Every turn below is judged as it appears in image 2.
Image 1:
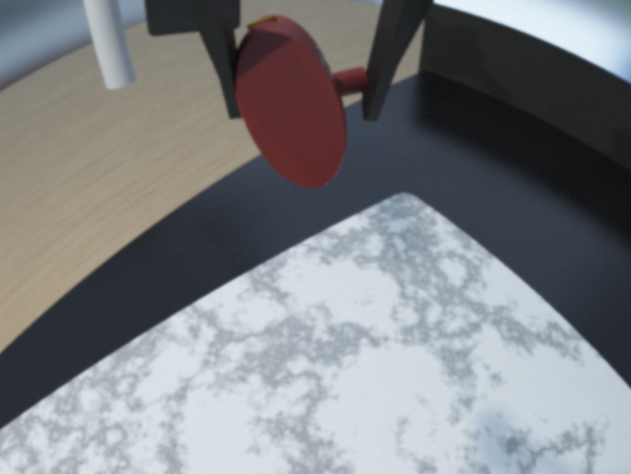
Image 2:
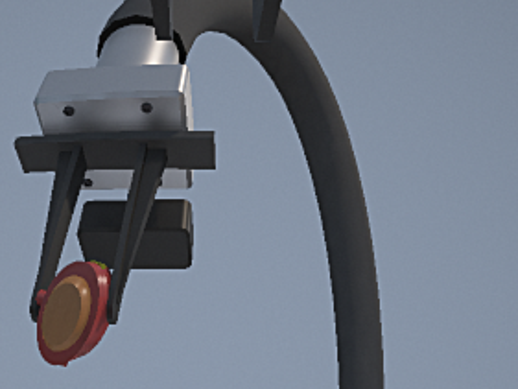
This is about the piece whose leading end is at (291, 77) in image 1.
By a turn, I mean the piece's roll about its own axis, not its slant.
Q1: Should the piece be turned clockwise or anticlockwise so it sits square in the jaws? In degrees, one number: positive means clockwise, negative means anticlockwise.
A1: -18.3
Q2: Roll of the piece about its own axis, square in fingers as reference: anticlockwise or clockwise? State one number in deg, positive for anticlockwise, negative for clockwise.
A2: -18.3
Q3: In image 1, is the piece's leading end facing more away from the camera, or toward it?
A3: away
